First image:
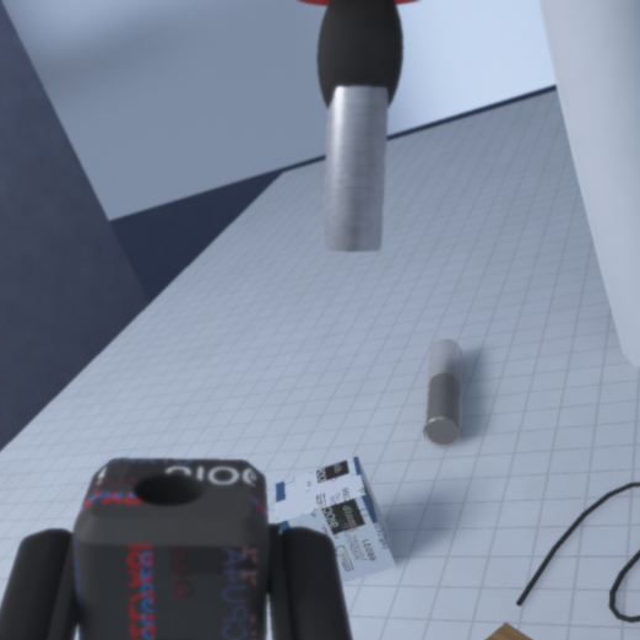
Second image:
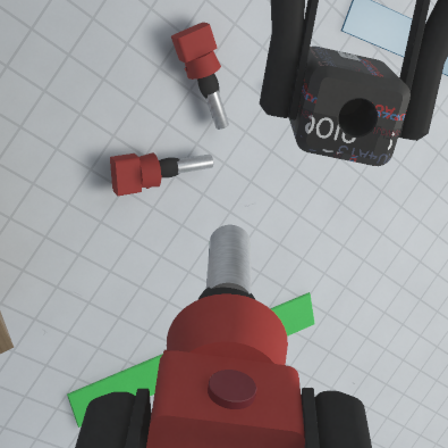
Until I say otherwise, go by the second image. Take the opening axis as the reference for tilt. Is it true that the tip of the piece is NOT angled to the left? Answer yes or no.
yes
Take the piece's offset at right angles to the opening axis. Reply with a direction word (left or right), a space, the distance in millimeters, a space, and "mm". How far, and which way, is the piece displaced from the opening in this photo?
left 31.7 mm
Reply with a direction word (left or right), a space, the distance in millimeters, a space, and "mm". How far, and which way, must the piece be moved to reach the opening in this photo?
right 31.7 mm
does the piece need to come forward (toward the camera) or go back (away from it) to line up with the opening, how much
forward, 9.3 mm
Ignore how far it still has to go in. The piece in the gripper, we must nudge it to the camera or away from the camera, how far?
To the camera, 9.3 mm.
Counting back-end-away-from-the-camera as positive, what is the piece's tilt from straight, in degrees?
4 degrees
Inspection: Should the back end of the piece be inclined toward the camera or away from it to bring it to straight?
The back end should be inclined 4° toward the camera.
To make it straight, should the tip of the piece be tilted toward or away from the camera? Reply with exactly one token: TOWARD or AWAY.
AWAY
